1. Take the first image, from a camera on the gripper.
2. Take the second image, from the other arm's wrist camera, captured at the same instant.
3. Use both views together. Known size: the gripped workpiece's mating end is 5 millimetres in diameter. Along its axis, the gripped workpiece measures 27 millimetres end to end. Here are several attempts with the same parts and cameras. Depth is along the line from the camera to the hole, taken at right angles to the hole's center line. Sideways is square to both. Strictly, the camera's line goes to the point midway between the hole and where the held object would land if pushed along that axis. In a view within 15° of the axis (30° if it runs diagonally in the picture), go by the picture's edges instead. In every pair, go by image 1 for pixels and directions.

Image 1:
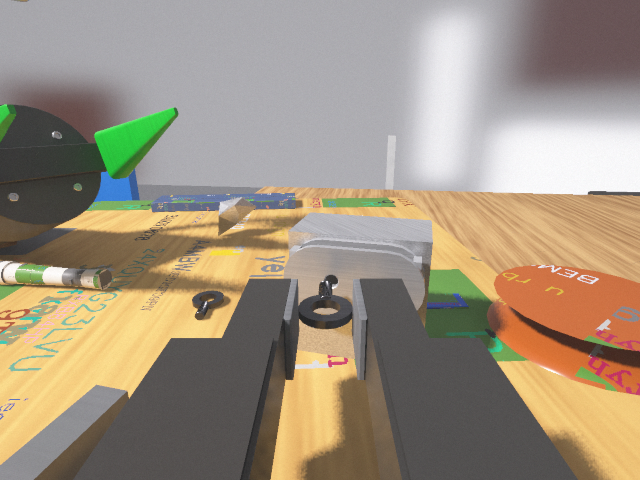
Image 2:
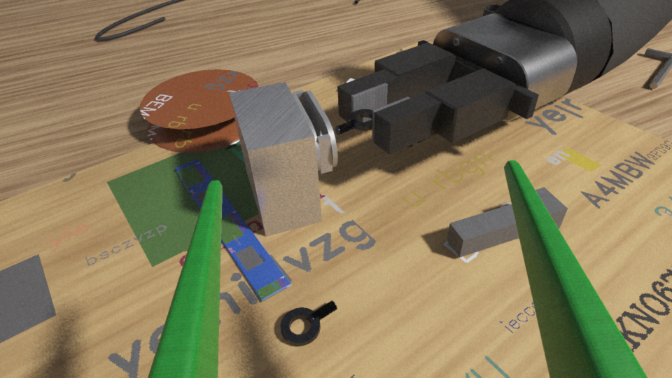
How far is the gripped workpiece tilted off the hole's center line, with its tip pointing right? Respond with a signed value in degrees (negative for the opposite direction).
-13

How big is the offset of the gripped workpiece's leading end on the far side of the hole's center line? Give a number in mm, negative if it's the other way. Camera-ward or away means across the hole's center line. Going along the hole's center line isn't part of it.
0

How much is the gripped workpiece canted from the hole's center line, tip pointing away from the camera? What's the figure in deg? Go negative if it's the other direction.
+7

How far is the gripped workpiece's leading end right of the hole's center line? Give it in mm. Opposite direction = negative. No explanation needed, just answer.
-1
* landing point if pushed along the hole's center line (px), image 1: [329, 279]
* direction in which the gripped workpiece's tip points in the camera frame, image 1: [0.00, -0.31, 0.95]
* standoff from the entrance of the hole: 6 mm

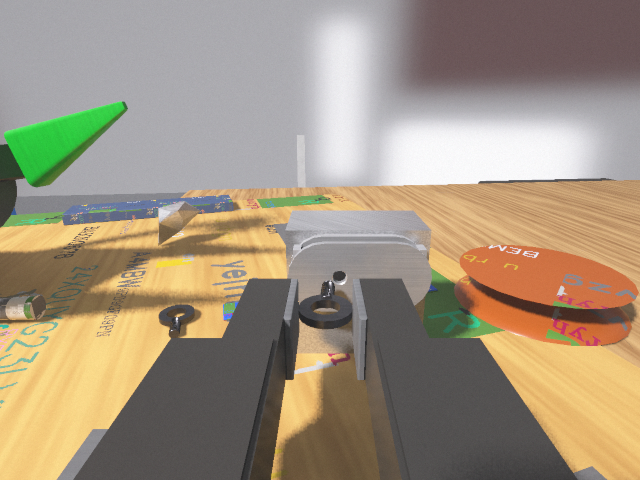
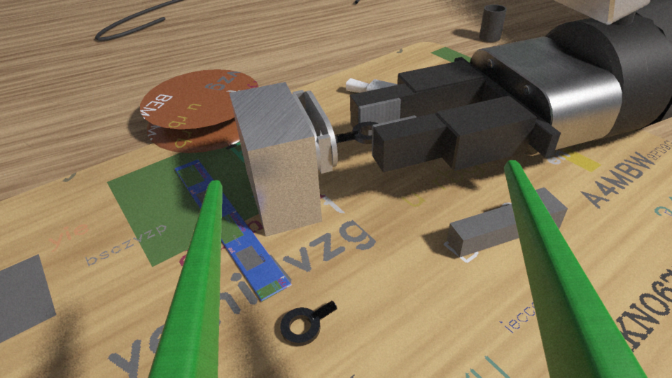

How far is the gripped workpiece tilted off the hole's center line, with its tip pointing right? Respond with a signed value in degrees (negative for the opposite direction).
+3

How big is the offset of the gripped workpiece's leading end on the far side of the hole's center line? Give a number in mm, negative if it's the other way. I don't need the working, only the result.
+1

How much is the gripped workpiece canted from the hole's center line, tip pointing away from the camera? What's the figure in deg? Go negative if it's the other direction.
0

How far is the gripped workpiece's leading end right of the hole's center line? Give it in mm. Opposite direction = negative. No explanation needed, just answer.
-4
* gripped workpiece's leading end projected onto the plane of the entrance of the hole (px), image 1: [328, 281]
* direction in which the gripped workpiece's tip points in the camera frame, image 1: [0.06, -0.31, 0.95]
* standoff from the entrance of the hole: 4 mm

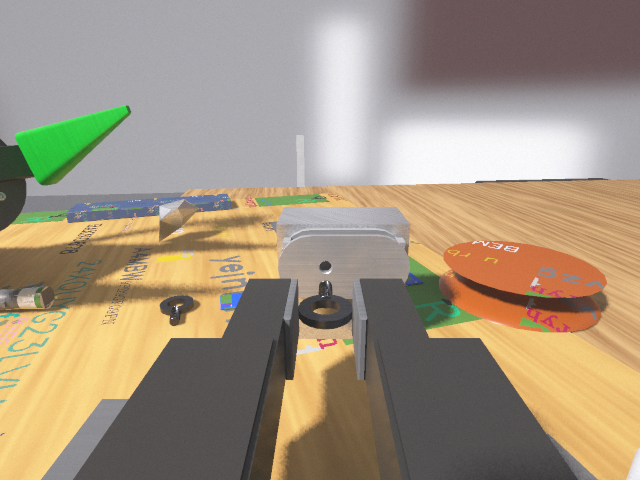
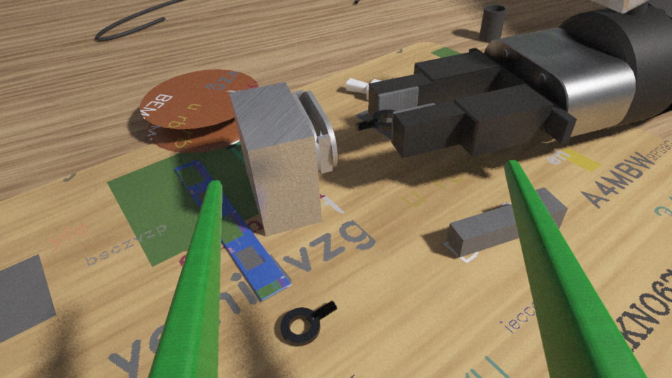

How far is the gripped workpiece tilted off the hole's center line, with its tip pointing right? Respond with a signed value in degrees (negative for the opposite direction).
0

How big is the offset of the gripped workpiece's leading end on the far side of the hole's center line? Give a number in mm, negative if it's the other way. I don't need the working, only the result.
0

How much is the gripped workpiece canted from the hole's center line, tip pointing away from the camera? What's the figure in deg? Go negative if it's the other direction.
0

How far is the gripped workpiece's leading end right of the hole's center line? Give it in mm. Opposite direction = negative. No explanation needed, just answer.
0
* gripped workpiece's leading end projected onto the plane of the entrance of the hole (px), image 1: [325, 267]
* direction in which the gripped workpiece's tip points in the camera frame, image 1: [0.00, -0.31, 0.95]
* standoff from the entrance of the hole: 18 mm

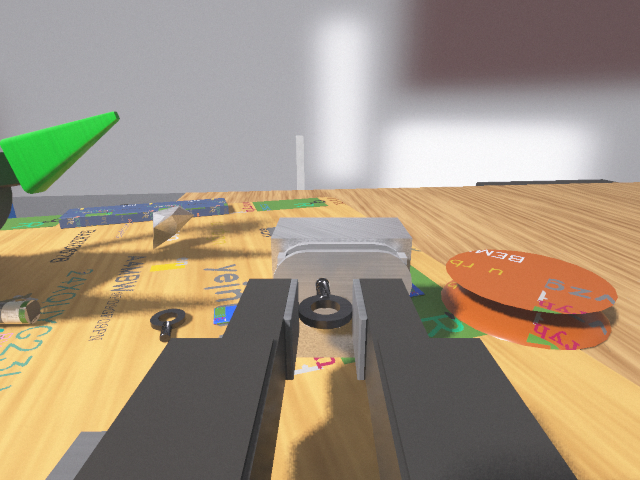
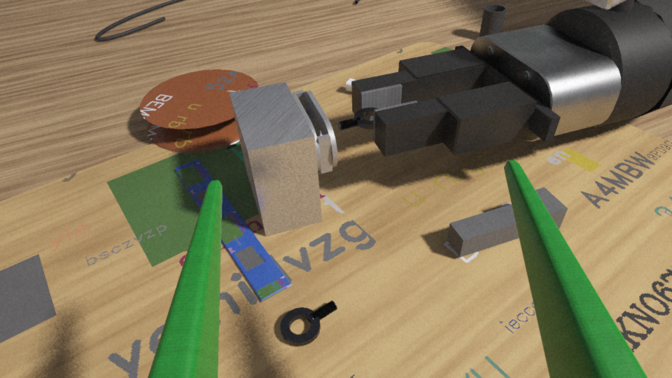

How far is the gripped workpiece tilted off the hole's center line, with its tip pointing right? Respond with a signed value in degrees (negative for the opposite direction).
-3

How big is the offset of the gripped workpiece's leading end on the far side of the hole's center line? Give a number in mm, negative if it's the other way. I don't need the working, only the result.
-3

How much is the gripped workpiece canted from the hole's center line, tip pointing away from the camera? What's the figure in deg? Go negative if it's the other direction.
0
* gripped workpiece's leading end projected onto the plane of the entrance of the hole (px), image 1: [322, 277]
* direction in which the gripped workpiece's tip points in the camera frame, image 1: [-0.06, -0.30, 0.95]
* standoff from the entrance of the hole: 8 mm

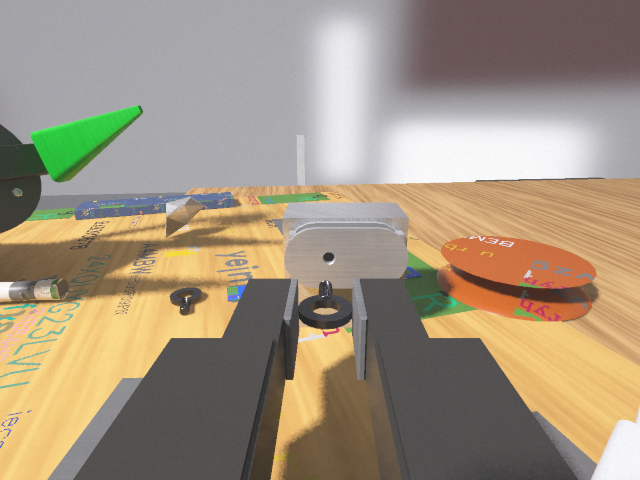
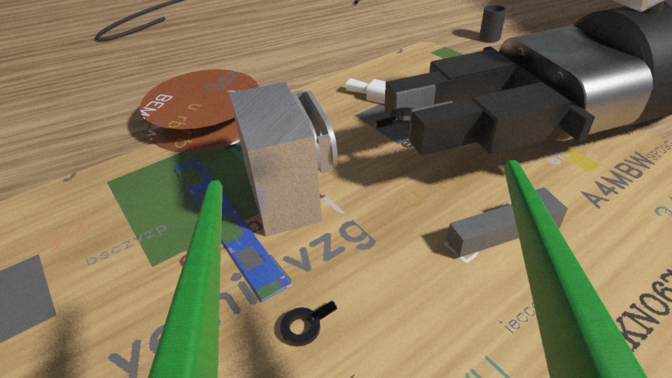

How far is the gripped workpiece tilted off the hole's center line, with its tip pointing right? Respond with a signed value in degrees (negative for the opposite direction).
0

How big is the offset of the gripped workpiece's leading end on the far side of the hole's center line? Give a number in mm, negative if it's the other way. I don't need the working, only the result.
0

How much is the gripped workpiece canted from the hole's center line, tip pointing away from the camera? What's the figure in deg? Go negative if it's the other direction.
0

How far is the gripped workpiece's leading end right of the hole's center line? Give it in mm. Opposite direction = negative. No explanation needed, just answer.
-2
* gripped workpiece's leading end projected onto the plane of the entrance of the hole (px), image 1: [325, 258]
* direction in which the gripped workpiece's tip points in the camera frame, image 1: [0.00, -0.31, 0.95]
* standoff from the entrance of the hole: 28 mm

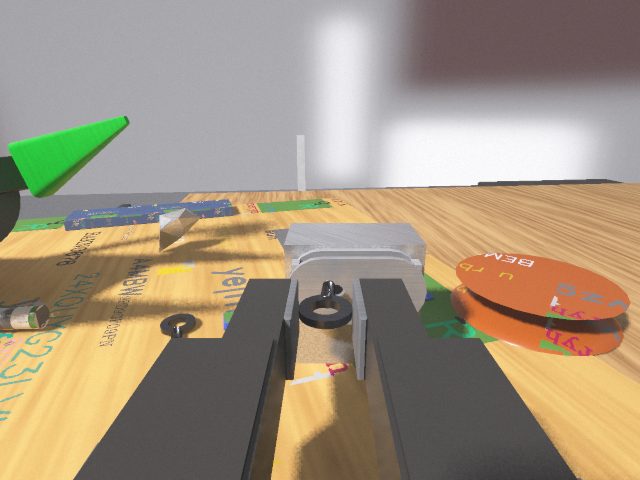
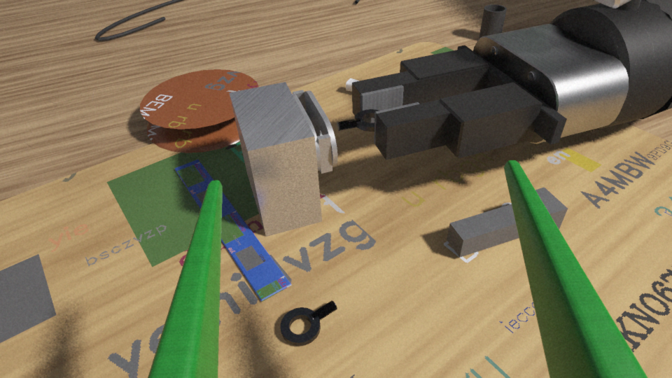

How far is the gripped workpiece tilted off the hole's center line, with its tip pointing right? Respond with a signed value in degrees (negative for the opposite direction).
+4

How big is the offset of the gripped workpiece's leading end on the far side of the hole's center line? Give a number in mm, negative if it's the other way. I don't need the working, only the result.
-5

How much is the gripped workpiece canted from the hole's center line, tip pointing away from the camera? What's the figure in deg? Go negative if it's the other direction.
0

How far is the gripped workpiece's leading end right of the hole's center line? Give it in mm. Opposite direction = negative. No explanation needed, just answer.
-3
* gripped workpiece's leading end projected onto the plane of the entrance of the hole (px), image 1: [328, 279]
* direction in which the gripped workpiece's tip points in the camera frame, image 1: [0.07, -0.31, 0.95]
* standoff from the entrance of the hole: 6 mm
